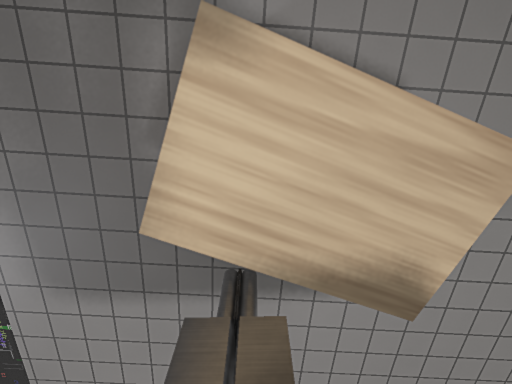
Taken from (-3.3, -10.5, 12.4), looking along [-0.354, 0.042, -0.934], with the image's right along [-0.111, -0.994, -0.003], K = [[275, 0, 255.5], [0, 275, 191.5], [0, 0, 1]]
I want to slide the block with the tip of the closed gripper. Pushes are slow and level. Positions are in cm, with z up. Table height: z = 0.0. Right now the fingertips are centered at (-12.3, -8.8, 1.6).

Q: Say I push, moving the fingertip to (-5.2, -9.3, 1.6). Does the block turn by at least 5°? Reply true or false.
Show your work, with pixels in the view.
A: The push goes from (241, 288) to (230, 142).
In the view, it goes mostly up.
The center of mass is at (308, 163). Projected to the push's height, it's at (302, 154).
The push's line passes left of the center of mass.
Pushing up, left of the center of mass, turns it clockwise.
Answer: true
